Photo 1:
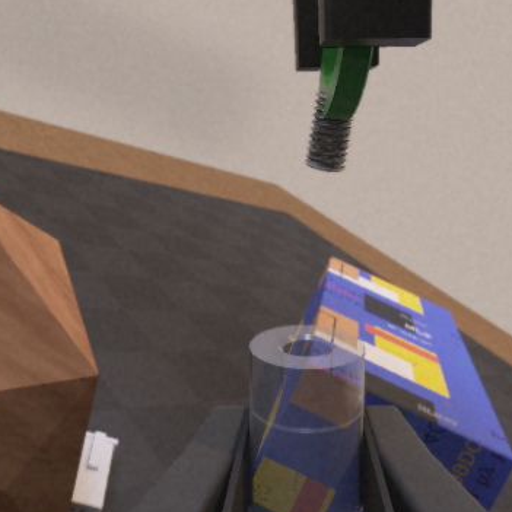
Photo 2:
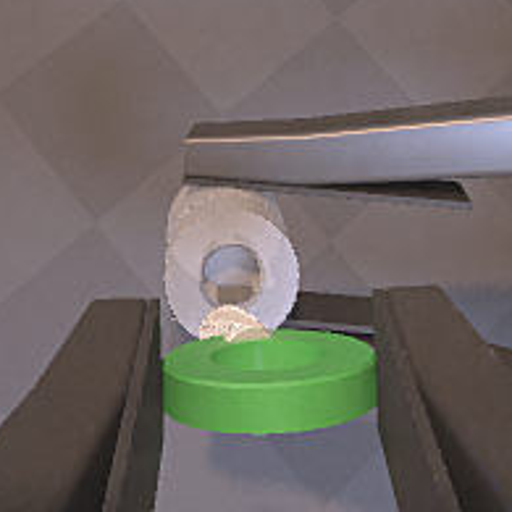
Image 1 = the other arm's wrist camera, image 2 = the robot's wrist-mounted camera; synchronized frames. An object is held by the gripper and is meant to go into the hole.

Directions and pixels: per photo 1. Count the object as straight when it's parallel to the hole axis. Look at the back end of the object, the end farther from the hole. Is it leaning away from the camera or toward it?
Toward it
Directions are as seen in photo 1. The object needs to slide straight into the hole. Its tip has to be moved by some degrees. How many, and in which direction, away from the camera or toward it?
10 degrees, toward the camera.
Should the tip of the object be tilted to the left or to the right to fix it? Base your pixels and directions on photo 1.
The tip should be tilted to the right.
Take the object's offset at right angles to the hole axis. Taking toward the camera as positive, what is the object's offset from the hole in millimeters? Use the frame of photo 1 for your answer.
-1.9 mm
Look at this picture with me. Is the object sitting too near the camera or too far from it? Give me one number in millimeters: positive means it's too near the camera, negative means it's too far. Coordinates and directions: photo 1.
-1.9 mm
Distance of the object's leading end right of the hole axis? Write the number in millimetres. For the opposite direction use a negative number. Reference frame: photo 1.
2.1
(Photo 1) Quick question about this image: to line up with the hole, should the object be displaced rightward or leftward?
It should be displaced leftward.
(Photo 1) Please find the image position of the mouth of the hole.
(307, 345)
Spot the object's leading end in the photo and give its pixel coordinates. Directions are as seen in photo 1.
(324, 166)
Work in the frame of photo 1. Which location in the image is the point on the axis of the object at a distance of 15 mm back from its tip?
(344, 59)
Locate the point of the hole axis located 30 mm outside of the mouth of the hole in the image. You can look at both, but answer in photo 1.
(309, 133)
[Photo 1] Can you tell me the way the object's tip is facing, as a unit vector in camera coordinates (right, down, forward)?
[-0.16, 0.95, 0.29]
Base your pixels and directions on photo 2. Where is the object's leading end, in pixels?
(226, 335)
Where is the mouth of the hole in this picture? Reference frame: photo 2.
(231, 278)
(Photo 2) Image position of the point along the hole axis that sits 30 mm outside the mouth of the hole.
(246, 377)
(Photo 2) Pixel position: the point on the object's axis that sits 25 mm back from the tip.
(299, 404)
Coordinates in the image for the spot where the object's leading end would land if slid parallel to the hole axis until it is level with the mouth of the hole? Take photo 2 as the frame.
(218, 259)
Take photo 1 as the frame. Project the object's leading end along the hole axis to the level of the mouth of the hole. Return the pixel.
(322, 340)
